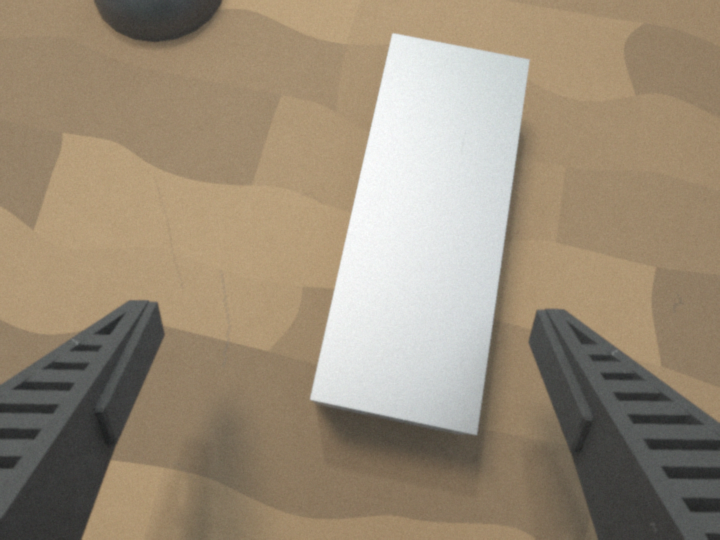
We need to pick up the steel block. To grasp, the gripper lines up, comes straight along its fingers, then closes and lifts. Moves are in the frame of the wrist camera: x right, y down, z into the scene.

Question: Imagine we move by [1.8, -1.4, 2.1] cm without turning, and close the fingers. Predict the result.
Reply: It's held firmly, and lifts cleanly.

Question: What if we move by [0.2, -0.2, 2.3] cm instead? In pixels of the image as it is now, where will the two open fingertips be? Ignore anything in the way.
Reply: [204, 301] and [508, 307]

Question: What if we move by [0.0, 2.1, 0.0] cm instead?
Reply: [162, 428] and [531, 434]

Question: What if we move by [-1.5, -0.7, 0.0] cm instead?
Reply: [87, 280] and [457, 288]
